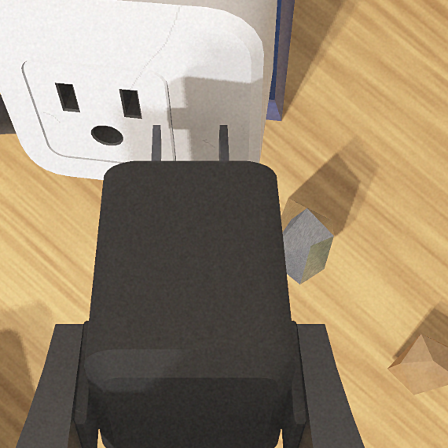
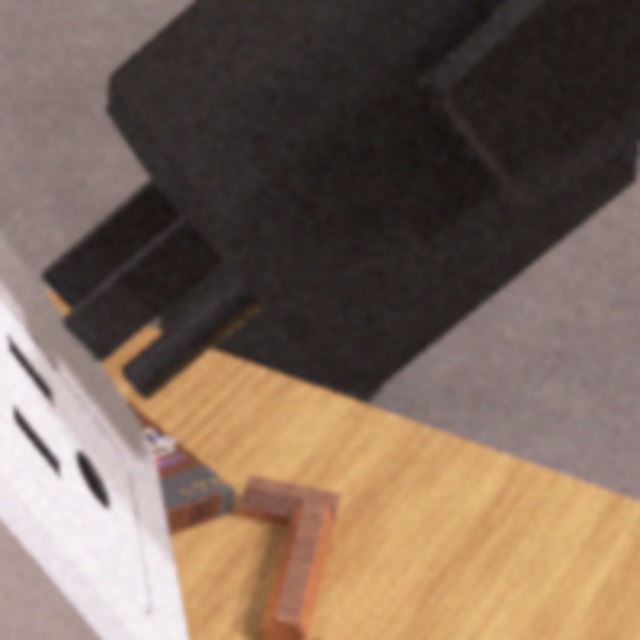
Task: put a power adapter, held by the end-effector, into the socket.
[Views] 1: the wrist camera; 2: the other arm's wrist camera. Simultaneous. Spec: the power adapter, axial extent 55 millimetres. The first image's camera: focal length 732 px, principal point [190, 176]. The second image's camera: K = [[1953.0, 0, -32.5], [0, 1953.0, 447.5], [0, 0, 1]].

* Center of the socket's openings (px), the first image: [102, 117]
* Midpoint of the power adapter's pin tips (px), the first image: [190, 153]
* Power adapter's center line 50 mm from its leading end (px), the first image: [190, 391]
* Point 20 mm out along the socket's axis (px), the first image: [77, 200]
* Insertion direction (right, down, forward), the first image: [0.17, -0.81, 0.56]
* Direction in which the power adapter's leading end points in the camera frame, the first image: [0.00, -0.76, 0.65]
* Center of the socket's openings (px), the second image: [61, 440]
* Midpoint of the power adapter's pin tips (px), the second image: [98, 350]
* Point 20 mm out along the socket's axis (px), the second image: [237, 341]
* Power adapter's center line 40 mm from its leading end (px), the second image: [394, 101]
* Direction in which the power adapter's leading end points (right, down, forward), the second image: [-0.75, 0.63, 0.20]
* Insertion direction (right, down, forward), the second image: [-0.83, 0.47, 0.30]
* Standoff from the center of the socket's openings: 4 mm
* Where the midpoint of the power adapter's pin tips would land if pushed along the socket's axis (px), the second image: [68, 367]
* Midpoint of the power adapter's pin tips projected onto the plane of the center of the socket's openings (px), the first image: [193, 138]
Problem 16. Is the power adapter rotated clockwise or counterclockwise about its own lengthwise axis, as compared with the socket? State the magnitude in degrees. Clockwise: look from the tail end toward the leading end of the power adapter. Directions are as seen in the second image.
Clockwise, 2°
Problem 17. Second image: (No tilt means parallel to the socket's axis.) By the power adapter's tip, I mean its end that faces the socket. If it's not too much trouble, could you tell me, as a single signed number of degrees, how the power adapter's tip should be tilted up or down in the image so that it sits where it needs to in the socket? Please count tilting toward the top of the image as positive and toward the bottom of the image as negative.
+10°
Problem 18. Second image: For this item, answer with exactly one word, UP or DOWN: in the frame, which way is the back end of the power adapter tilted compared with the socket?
UP
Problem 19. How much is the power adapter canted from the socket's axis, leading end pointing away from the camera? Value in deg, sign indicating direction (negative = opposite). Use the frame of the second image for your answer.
-5
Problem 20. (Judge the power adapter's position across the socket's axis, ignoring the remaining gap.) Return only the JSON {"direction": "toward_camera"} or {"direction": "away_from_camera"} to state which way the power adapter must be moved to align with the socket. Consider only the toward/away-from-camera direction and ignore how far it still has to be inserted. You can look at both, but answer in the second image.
{"direction": "toward_camera"}
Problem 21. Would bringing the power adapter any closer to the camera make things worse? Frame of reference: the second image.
No
